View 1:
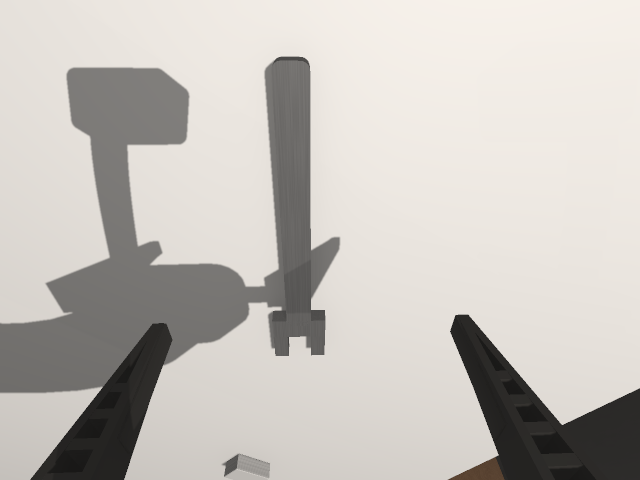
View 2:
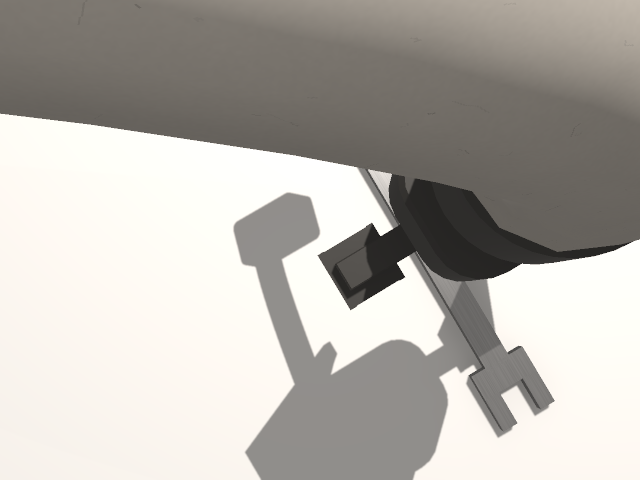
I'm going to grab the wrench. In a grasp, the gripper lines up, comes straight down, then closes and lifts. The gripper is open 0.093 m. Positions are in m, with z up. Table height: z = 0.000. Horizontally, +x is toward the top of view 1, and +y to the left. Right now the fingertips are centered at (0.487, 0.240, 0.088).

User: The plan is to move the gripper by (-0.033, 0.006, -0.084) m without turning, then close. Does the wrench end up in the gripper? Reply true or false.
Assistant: true
